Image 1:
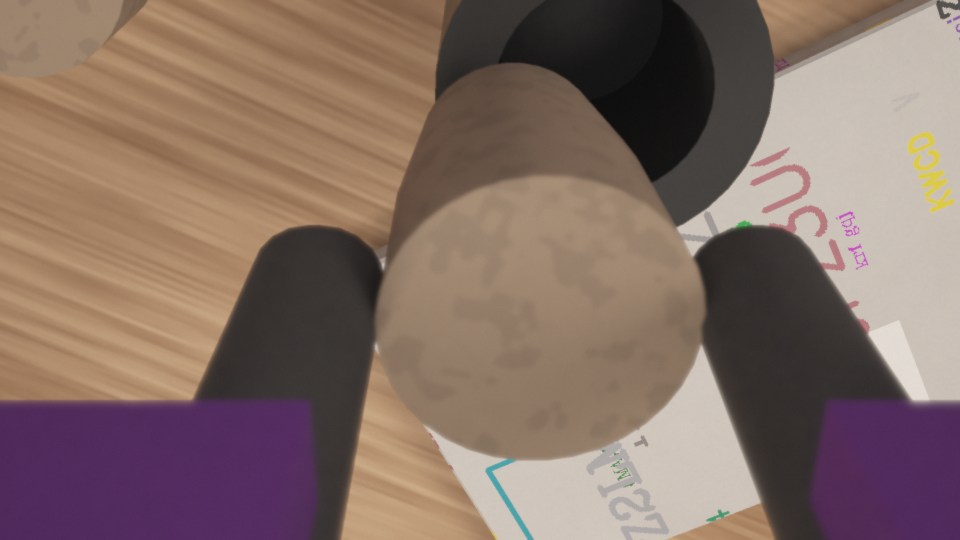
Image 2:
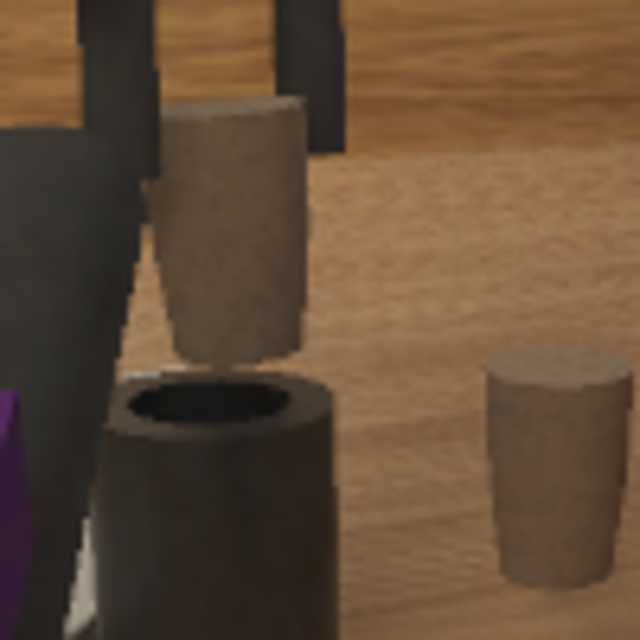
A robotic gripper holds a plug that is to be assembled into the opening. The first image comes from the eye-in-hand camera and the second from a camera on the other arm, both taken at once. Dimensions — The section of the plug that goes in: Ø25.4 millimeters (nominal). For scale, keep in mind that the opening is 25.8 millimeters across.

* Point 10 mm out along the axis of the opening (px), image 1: (613,119)
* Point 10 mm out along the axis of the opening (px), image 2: (206,338)
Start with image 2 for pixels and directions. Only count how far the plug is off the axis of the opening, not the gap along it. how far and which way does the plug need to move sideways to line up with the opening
5.1 mm left
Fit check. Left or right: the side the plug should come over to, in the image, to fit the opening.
Left
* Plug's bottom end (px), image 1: (510,151)
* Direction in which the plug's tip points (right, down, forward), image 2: [0.07, 0.99, 0.15]
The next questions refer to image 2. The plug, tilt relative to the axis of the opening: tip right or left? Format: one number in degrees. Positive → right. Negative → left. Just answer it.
+2.9
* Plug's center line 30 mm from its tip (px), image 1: (531,275)
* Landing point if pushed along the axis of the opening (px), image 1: (509,136)
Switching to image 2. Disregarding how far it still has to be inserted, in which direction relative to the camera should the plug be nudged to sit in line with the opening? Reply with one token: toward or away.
toward
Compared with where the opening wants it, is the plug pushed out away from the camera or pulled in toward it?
Pushed out
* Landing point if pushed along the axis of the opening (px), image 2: (240,381)
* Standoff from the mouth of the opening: 0.0053 m
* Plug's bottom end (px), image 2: (239,349)
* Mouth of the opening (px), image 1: (604,93)
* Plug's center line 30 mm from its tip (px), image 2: (224,165)
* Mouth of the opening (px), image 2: (209,401)
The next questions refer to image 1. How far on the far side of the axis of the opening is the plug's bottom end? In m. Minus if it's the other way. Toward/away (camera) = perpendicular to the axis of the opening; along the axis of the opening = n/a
+0.0027
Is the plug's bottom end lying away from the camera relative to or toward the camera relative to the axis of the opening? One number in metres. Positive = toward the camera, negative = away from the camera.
-0.0027
